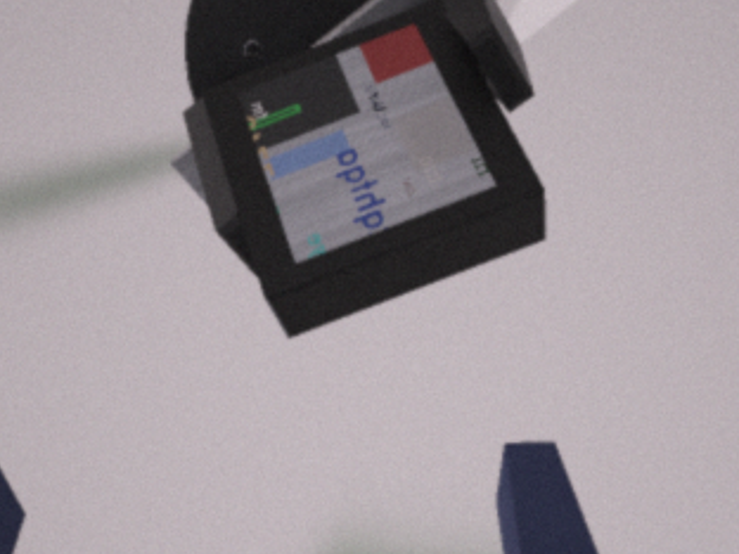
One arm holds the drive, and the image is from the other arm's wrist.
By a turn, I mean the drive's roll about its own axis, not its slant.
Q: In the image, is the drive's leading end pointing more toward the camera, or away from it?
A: toward
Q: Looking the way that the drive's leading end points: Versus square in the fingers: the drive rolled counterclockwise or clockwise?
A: counterclockwise
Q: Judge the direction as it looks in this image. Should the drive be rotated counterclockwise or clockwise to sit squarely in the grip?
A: counterclockwise
